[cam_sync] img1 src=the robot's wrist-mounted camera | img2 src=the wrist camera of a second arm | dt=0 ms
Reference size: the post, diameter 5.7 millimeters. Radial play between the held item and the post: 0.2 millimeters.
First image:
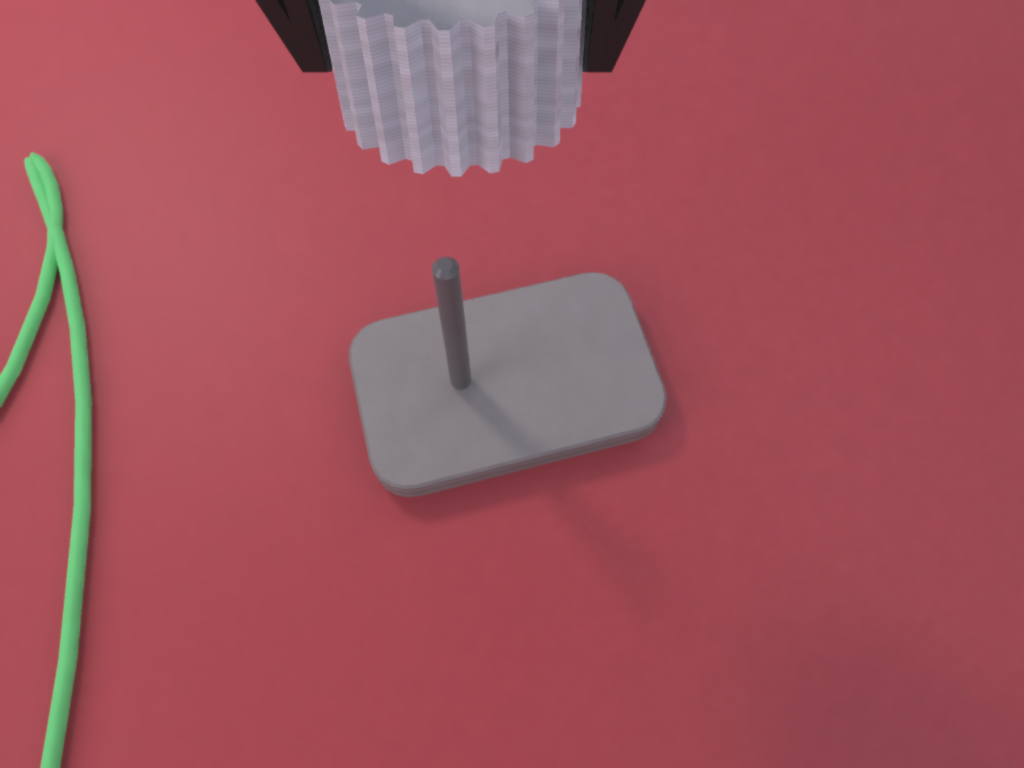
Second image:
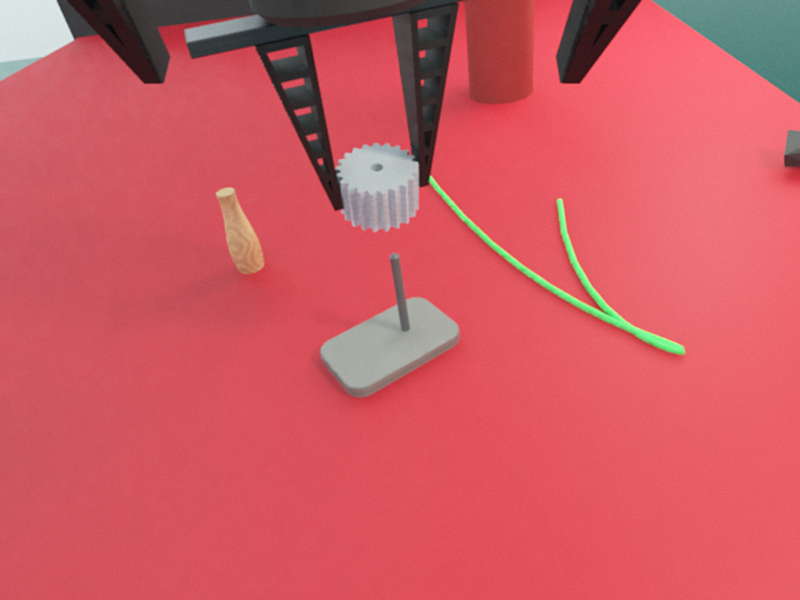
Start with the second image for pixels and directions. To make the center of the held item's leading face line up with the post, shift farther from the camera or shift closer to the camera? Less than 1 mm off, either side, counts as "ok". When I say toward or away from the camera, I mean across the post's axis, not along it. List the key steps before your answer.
The second image: leading end at (380, 205), post at (394, 254)
The first image: leading end at (461, 100), post at (445, 264)
Let g be the gap along the axis, d the offset away from the second image's camera, and s the offset to the right in the second image
s ≈ -3.3 mm
In the second image it looks 25.8 mm out along the axis: 0.83 g + 0.56 d = 25.8
In the first image it looks 26.5 mm out along the axis: 0.55 g - 0.78 d + 0.31 s = 26.5
Solving: g = 37.2 mm, d = -9.1 mm
So: Farther
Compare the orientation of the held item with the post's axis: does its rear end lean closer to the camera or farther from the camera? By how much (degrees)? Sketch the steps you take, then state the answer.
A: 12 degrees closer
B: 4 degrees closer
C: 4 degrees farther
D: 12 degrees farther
If it were straight, the held item would be seen about 61° from end-on
It's seen about 49° from end-on
Its rear end leans 61 - 49 = 12° closer to the camera, so its leading end points farther from the camera
So: A
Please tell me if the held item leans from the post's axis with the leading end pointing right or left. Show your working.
Leading end at (380, 205)
20 mm back along its center line: (377, 173)
If it were straight, that would be at (374, 168)
The difference has a component of 2.7 px right
At about 2.07 px/mm, that's 2.7 / 2.07 = 1.3 mm
Its rear end leans asin(1.3 / 20) = 4° that way, so its leading end points left
So: Left
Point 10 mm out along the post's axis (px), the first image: (441, 235)
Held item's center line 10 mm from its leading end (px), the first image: (457, 43)
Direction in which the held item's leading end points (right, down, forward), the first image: [0.02, 0.60, 0.80]
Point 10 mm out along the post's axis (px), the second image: (391, 239)
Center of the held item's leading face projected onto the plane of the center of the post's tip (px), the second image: (389, 264)
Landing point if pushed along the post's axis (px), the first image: (471, 231)
